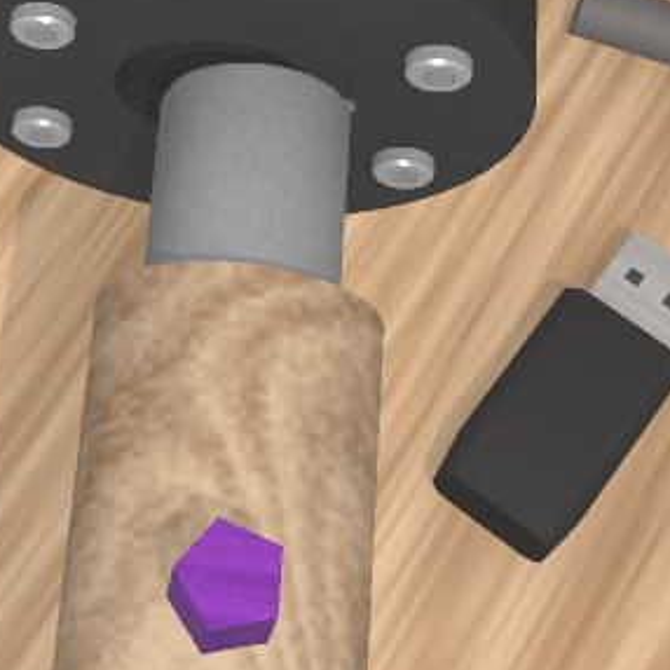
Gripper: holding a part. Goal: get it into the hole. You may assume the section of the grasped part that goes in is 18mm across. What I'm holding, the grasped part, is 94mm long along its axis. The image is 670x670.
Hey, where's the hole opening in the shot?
(214,90)

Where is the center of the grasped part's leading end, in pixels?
(256,105)

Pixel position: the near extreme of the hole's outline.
(218,41)

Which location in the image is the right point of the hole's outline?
(316,99)

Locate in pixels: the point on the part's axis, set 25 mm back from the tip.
(235,352)

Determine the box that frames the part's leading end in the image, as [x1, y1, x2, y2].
[167, 63, 346, 145]

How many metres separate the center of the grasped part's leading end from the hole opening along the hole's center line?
0.0016 m

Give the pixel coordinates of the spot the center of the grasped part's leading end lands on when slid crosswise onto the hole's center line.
(213,104)

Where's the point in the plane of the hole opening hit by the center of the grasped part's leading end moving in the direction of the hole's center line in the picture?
(257,91)

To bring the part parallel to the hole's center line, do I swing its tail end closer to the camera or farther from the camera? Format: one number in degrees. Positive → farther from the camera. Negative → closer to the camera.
-0.2

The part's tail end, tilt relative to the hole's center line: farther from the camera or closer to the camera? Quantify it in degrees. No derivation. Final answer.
0.2° farther

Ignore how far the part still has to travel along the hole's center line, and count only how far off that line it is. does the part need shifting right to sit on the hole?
no

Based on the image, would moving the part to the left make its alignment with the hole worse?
No
